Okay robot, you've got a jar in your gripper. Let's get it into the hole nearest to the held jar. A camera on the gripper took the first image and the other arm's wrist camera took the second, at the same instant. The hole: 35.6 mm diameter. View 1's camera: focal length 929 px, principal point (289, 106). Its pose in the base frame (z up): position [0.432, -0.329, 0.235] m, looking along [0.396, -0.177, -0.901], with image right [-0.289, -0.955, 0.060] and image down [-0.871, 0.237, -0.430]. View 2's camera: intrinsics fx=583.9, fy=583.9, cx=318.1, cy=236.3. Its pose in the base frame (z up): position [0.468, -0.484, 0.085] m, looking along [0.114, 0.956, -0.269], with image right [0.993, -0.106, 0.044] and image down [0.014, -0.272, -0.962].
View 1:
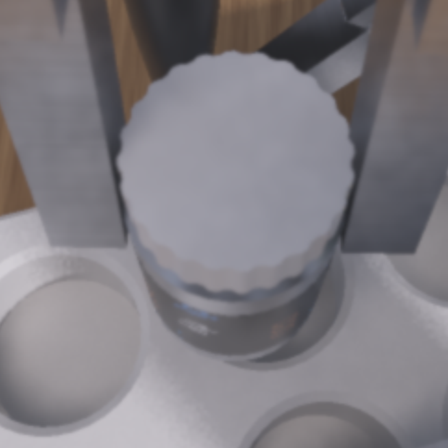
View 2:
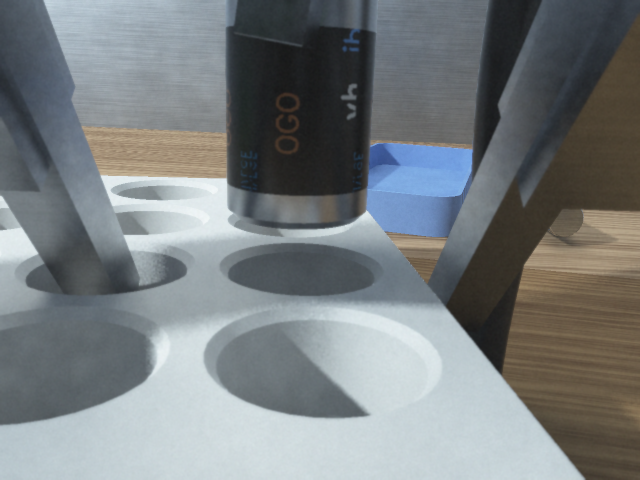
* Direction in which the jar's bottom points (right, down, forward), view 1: [-0.06, 0.42, 0.91]
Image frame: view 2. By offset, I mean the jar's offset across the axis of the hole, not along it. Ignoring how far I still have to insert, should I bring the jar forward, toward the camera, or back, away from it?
I should bring it forward.
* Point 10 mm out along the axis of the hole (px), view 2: (303, 226)
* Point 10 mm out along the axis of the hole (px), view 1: (265, 263)
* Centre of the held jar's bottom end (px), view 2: (297, 214)
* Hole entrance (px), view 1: (263, 276)
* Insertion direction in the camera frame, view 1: [-0.06, 0.43, 0.90]
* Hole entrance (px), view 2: (301, 265)
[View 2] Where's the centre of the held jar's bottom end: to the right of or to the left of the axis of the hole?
Left
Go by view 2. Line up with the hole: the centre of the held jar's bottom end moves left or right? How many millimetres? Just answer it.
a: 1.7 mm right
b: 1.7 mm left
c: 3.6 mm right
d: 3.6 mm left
a
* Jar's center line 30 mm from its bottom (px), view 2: (299, 89)
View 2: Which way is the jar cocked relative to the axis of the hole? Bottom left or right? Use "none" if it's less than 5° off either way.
none
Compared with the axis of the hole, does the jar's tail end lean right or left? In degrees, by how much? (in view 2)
Left, 1°
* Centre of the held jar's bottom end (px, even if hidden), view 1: (234, 276)
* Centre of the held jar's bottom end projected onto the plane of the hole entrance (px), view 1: (234, 290)
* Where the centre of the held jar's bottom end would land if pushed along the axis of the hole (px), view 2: (295, 257)
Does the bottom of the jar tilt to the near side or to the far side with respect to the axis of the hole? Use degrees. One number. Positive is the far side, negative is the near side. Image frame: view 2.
0
